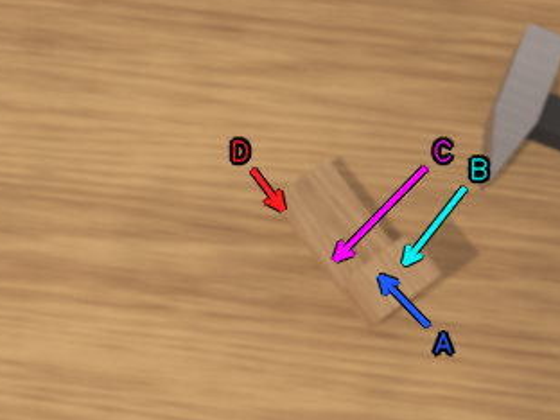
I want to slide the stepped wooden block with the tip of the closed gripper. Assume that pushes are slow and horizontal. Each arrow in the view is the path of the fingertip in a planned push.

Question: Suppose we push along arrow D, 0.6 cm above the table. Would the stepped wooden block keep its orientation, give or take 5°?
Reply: Yes.
